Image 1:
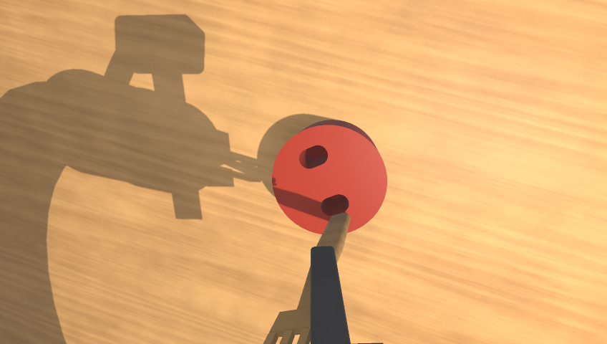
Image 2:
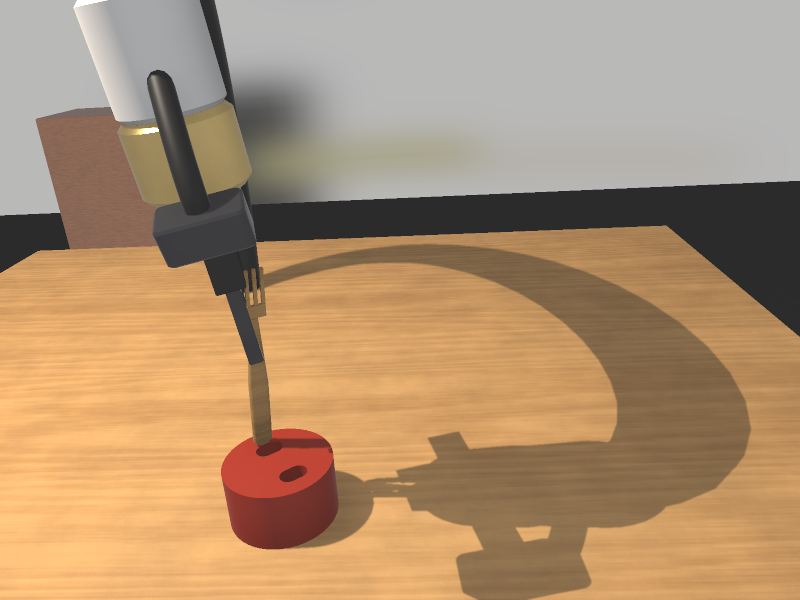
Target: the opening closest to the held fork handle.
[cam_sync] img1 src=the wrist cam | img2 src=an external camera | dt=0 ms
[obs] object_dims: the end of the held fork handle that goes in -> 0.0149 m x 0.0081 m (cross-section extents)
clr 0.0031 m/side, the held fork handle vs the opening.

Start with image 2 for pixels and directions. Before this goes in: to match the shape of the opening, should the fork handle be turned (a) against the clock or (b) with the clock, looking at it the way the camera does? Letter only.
a

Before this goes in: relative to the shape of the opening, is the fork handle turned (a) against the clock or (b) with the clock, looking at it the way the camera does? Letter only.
b

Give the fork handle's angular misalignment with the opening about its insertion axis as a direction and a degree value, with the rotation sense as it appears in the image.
clockwise 6 deg

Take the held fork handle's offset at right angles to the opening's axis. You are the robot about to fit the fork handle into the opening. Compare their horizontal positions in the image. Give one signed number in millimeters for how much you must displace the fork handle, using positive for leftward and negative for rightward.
-4.0 mm

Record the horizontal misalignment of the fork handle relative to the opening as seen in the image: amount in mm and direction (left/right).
4.0 mm left

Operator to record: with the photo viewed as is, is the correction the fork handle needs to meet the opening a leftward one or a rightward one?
Rightward

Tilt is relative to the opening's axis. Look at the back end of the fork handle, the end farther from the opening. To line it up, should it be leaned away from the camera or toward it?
Away

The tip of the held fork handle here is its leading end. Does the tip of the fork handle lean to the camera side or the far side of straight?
It leans to the far side, by 9°.

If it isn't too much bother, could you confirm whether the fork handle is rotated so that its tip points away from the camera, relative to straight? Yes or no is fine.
Yes

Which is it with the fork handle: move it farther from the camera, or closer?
Move it closer to the camera, 9.7 mm.

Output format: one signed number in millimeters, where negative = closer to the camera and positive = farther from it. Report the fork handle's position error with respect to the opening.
9.7

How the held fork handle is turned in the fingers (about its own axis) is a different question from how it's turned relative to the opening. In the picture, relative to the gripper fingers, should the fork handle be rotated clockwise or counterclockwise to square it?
It should be rotated clockwise.

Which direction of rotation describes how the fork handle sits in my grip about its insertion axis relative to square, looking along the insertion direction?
Counterclockwise

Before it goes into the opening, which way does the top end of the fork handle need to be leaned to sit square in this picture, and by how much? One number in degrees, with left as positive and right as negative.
3°
